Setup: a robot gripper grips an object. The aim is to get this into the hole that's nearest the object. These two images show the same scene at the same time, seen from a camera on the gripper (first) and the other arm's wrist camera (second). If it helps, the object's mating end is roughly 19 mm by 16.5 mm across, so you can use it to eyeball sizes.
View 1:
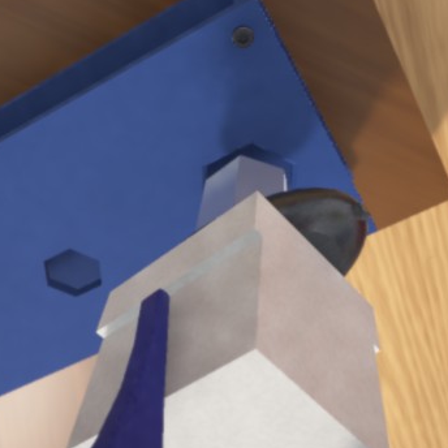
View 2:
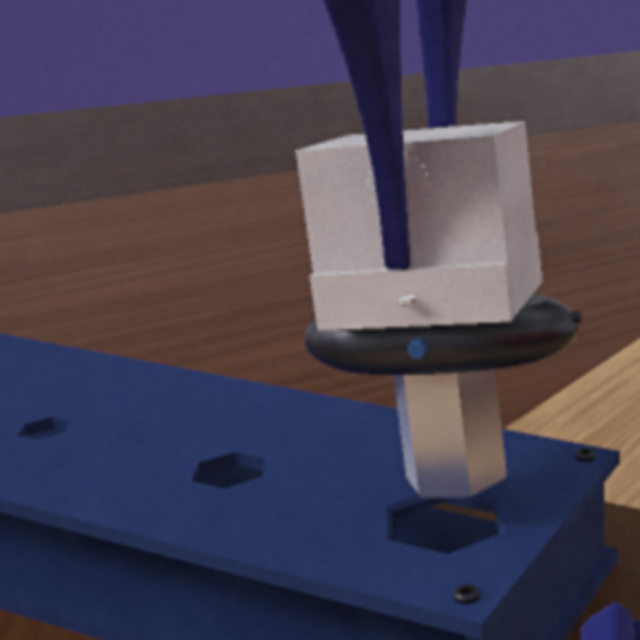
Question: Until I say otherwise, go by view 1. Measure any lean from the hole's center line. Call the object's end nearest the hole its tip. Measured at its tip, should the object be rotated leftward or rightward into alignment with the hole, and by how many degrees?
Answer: Leftward, 8°

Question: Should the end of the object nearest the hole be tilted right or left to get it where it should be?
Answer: left

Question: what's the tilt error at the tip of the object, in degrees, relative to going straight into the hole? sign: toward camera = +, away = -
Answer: -2°

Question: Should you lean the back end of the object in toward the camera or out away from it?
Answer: away

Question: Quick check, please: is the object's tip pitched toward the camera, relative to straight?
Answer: No

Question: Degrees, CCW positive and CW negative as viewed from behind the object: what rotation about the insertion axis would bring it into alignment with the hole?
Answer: -14°

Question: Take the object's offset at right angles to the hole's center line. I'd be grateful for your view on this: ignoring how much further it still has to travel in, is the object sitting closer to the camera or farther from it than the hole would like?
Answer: closer

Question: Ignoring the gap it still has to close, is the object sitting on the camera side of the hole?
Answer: Yes

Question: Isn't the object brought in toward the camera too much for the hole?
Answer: Yes
